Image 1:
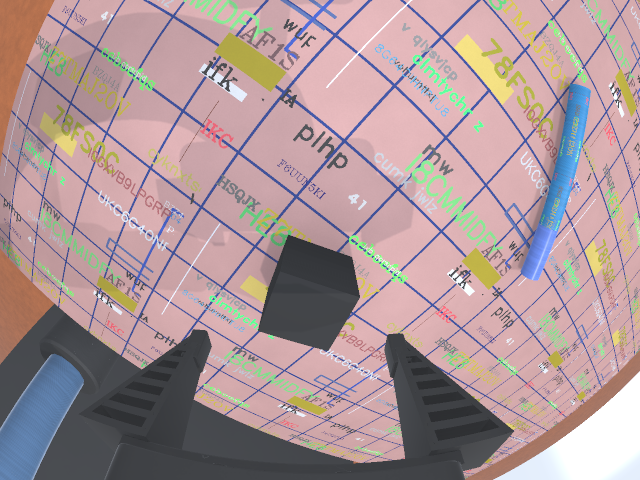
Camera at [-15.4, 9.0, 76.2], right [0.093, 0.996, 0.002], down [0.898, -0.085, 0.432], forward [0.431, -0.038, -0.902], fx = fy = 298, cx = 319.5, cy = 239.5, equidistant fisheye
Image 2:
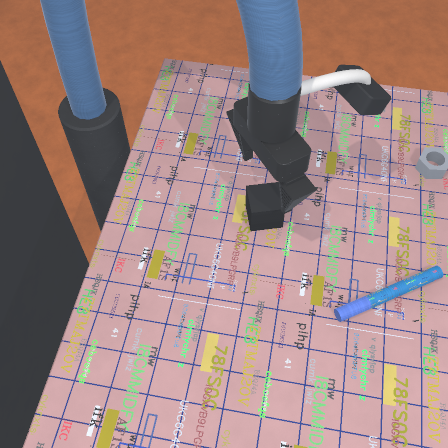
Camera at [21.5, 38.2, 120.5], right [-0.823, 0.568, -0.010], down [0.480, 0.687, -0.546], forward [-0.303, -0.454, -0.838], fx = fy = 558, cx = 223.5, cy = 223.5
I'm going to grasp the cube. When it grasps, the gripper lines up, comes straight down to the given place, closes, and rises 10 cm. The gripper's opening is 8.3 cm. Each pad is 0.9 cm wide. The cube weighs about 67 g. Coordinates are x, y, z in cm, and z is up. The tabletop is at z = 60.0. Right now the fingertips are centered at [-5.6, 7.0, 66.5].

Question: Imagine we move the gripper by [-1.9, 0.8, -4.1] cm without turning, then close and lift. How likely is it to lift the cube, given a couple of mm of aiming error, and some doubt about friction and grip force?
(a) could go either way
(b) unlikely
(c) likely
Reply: b

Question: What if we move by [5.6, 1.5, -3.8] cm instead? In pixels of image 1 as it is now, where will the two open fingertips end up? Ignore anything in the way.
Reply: [271, 358] and [393, 357]
